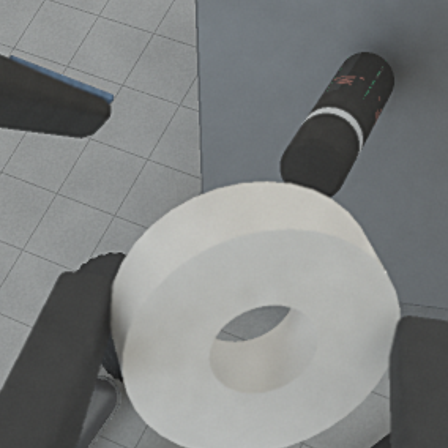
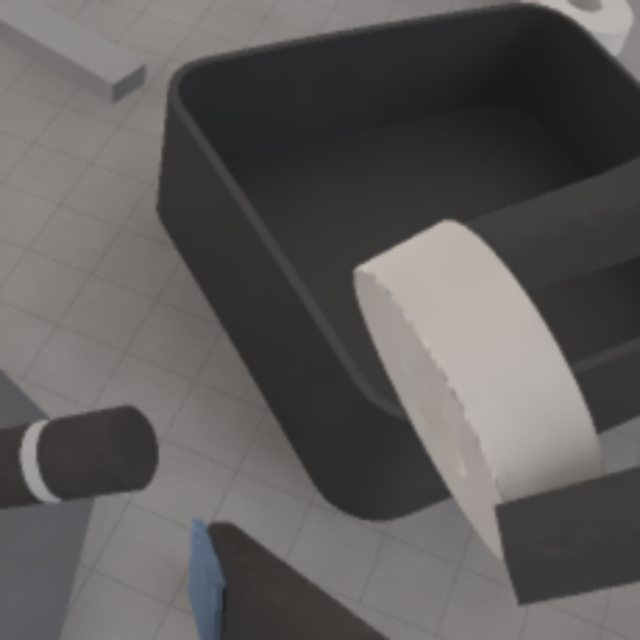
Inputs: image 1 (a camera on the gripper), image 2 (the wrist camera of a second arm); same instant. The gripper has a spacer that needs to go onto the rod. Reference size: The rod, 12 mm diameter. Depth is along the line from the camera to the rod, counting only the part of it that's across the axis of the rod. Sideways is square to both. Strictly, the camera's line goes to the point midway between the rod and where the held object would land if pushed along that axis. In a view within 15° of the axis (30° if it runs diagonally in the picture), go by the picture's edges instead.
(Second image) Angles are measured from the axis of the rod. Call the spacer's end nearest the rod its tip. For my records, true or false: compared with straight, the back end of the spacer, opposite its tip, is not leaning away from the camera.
False
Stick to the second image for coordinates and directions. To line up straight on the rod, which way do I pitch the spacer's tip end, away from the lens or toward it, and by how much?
Away from the lens, 25°
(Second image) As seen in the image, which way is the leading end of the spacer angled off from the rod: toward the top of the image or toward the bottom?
bottom
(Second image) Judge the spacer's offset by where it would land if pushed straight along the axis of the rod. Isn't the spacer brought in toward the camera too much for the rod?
No
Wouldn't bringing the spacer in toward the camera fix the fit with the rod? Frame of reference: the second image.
Yes
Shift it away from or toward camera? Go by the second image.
Toward
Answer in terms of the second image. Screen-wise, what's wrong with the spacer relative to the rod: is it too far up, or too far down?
It's too far down on the screen.
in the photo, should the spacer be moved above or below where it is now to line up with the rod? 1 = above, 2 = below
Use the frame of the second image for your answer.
1
